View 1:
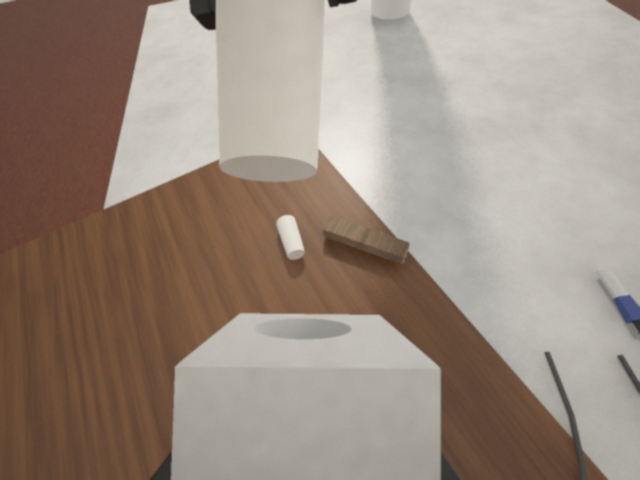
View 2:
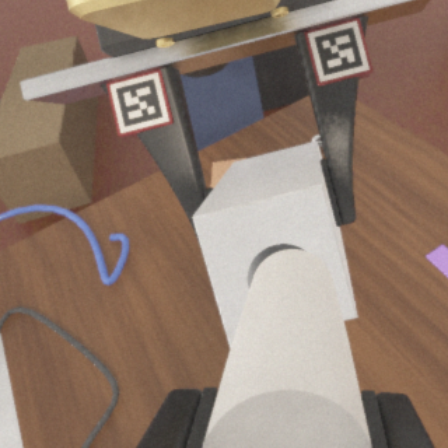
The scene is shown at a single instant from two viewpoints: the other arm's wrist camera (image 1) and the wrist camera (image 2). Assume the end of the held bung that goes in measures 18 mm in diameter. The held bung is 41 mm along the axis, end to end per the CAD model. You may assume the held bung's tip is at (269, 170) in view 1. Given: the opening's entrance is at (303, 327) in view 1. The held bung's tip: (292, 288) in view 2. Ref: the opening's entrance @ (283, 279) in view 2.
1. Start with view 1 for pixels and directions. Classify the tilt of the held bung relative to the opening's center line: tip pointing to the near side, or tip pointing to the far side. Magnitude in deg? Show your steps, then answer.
If it were straight, the held bung would be seen about 104° from end-on
It's seen about 105° from end-on
Its back end leans 105 - 104 = 1° to the far side, so its tip points to the near side
Answer: 1 deg to the near side
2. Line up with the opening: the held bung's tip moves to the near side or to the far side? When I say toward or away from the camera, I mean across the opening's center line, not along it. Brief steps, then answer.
View 1: tip at (269, 170), opening at (303, 327)
View 2: tip at (292, 288), opening at (283, 279)
Let g be the gap along the axis, d the offset away from view 1's camera, and s the offset to the right in view 1
s ≈ -6.7 mm
In view 1 it looks 25.5 mm out along the axis: 0.98 g + 0.21 d + 0.01 s = 25.5
In view 2 it looks 1.6 mm out along the axis: 0.43 g + 0.82 d + 0.38 s = 1.6
Solving: g = 28.2 mm, d = -9.7 mm
Answer: far side
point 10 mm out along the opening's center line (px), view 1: (304, 276)
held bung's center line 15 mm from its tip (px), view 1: (270, 84)
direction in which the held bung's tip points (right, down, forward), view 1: [0.00, 1.00, -0.06]
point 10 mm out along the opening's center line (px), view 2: (281, 298)
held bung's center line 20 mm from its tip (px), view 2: (290, 352)
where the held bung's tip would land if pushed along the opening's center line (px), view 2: (296, 235)
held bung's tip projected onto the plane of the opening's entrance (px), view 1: (265, 340)
